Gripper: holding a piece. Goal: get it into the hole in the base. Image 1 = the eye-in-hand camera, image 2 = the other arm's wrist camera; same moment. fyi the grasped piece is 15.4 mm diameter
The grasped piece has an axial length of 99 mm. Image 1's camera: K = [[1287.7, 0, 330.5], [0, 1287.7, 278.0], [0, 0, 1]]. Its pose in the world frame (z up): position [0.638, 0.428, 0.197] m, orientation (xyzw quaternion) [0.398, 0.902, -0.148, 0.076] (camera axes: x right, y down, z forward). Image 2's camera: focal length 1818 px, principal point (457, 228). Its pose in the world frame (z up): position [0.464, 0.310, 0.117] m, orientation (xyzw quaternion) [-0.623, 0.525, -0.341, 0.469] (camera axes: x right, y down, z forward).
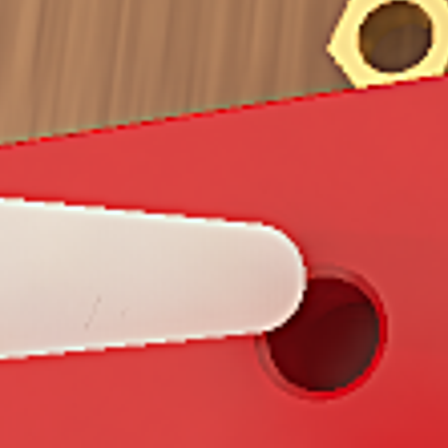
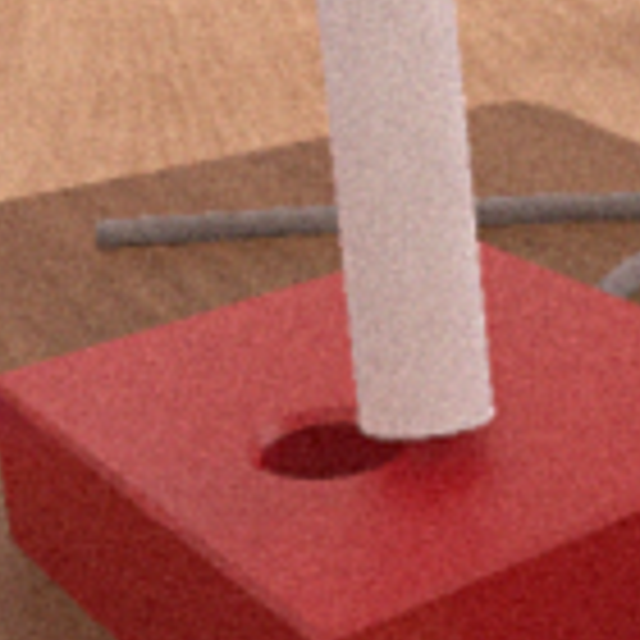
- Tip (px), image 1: (254, 278)
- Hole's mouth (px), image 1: (320, 332)
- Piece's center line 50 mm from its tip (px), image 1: (68, 278)
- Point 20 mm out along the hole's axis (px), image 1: (278, 305)
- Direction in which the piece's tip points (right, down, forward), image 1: [0.34, 0.00, 0.94]
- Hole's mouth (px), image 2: (329, 441)
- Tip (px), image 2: (426, 420)
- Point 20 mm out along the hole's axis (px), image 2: (313, 281)
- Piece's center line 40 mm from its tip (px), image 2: (392, 74)
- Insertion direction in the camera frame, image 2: [0.07, 0.94, 0.33]
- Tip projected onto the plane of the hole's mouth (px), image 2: (428, 442)
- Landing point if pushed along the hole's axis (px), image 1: (260, 282)
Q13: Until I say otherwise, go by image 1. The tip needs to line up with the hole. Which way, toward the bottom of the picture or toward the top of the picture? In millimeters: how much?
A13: Down, 7.7 mm
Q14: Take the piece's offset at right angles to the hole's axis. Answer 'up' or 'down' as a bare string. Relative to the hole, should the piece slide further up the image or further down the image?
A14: down
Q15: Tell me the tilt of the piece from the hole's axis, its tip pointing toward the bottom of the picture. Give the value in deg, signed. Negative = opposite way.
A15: -11.7
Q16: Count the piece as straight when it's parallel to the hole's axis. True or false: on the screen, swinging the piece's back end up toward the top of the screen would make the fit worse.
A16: False
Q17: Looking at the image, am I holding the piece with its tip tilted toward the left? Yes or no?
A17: No
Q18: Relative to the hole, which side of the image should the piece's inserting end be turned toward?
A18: Left
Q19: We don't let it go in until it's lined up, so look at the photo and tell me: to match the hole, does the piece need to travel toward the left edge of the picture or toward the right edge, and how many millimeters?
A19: Toward the right edge, 8.9 mm
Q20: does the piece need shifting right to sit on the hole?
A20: yes
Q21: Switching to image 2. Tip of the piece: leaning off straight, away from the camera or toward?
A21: Toward
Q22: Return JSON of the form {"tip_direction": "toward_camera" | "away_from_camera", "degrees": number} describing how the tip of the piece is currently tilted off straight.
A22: {"tip_direction": "toward_camera", "degrees": 12.8}
